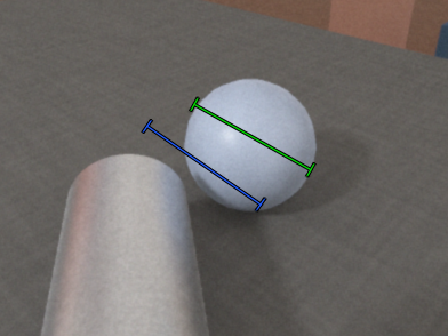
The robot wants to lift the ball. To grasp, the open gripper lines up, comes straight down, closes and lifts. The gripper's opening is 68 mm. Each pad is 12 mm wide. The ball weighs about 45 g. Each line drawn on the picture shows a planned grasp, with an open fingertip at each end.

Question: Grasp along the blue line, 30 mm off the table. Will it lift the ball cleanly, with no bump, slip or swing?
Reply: No.
